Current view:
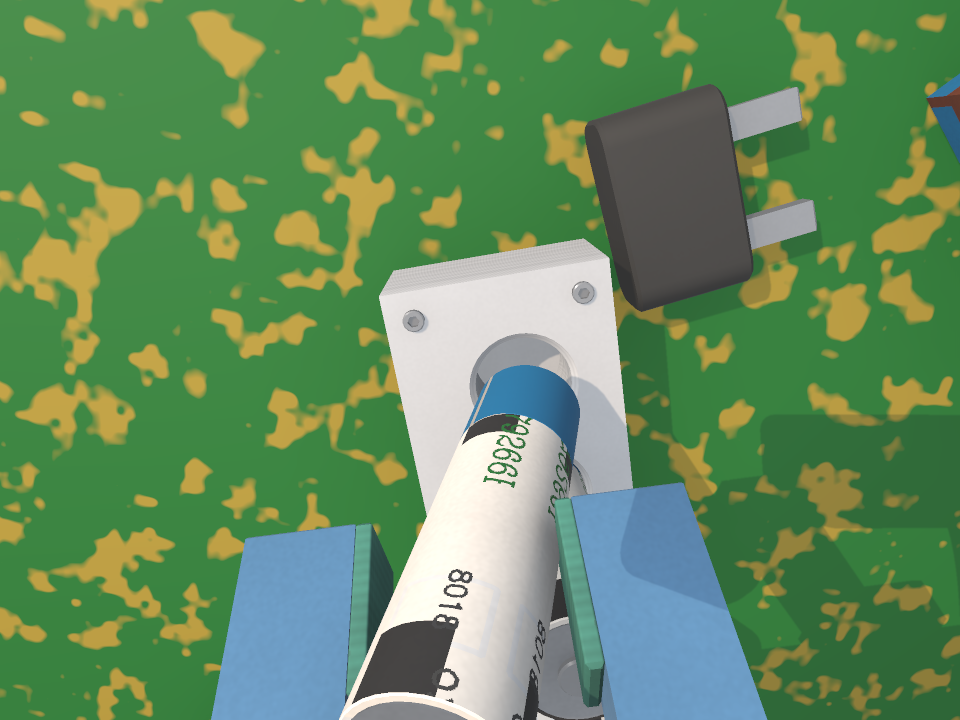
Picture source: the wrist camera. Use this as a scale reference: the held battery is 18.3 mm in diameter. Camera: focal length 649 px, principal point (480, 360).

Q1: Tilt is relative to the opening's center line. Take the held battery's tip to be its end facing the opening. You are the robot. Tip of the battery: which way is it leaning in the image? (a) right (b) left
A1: a
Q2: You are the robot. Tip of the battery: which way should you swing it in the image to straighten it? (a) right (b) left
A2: b
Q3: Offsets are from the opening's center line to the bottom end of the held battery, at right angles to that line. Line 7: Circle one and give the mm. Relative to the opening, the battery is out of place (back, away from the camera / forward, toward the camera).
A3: Back, away from the camera, 0.8 mm
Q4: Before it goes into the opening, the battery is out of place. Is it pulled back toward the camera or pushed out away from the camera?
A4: Pushed out
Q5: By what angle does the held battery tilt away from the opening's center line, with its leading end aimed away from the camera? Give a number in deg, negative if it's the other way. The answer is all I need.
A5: -5
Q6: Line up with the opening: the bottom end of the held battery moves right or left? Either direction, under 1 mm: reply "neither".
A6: neither
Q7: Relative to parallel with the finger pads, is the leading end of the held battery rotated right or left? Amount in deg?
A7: 14 degrees right
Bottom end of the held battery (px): (528, 409)
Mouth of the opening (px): (524, 386)
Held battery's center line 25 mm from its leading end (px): (504, 495)
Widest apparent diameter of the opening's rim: 97 px
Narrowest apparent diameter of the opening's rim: 90 px
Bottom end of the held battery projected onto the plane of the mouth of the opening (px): (523, 390)
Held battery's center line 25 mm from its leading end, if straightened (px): (545, 476)
